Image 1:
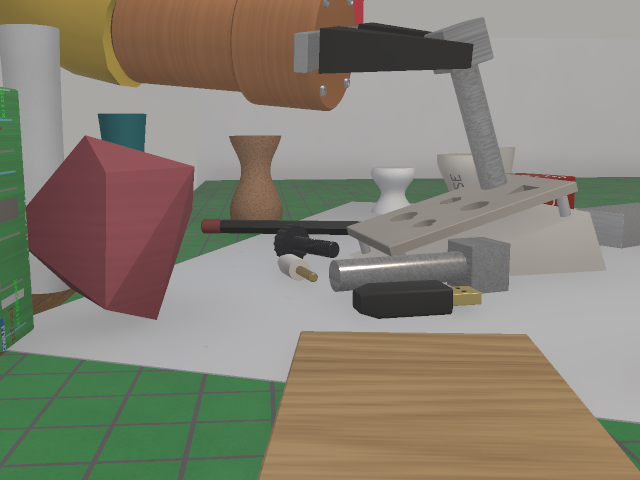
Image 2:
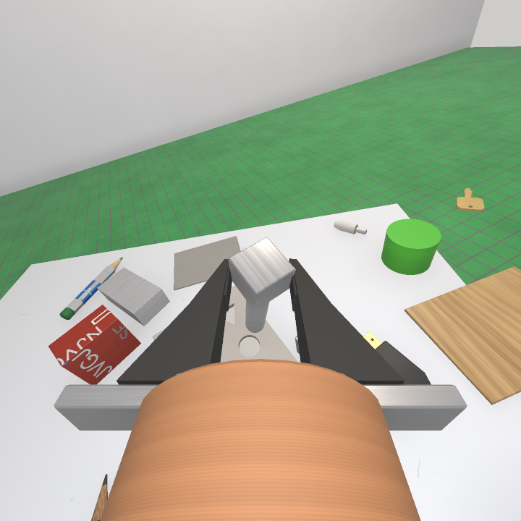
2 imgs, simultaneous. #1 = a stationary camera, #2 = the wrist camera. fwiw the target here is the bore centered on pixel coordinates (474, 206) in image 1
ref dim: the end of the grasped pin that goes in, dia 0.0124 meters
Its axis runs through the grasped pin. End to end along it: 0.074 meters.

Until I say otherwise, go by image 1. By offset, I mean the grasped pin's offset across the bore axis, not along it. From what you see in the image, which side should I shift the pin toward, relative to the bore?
The left

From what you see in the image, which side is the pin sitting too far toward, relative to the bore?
The right

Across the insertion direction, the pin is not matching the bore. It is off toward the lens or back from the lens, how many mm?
Toward the lens, 6.0 mm.

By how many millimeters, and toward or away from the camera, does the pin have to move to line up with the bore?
6.0 mm away from the camera.

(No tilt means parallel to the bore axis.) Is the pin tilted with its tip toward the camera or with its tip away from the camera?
It's tilted 3° with its tip away from the camera.

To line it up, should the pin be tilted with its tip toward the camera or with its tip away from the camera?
Tilt it 3° with its tip toward the camera.
